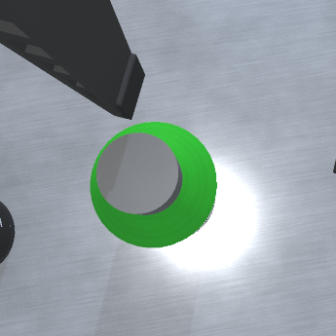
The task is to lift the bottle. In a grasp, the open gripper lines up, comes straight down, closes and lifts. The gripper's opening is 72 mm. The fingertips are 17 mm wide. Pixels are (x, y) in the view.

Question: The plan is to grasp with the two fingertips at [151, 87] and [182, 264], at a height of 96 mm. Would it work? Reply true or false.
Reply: true
